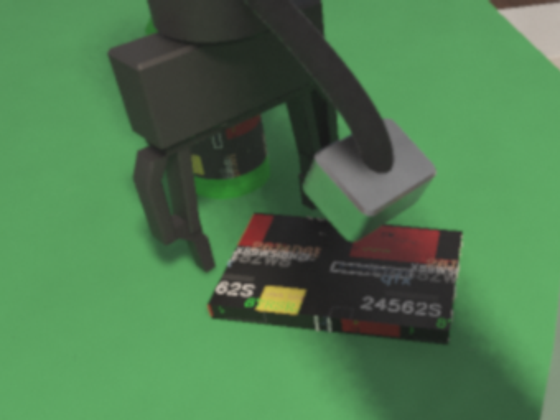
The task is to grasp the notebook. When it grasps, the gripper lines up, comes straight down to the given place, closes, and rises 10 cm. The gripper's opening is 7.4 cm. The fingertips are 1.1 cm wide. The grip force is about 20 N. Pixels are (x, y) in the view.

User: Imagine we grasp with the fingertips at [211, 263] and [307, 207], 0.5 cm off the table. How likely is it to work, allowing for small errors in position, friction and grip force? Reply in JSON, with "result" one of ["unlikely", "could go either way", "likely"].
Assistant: {"result": "unlikely"}
